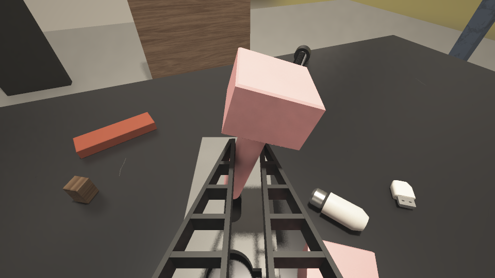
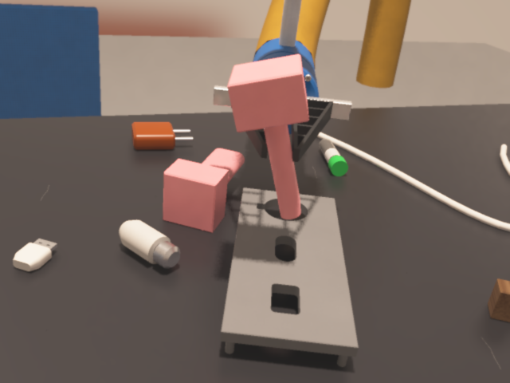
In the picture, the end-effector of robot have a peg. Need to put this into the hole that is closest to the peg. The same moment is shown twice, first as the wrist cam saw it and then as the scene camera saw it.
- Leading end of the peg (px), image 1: [232, 182]
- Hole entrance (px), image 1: [232, 205]
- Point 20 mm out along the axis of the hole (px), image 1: [231, 192]
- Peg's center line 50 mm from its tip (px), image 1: [251, 136]
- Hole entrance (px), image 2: [285, 248]
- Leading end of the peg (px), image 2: [290, 207]
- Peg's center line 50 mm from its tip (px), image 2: [277, 137]
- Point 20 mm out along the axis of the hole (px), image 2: [289, 223]
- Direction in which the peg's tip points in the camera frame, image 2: [0.19, 0.87, 0.45]
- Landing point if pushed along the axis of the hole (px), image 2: [284, 248]
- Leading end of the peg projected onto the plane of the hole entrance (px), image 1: [234, 204]
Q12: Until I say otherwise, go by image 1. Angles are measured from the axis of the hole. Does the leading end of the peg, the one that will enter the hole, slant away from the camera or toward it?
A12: away
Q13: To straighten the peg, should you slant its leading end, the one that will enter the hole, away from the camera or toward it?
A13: toward
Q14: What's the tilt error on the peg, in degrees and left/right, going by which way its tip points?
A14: 17° left
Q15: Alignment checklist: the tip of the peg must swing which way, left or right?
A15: right
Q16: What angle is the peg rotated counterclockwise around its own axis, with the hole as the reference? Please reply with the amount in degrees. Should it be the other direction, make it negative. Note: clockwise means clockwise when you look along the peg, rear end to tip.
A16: 0
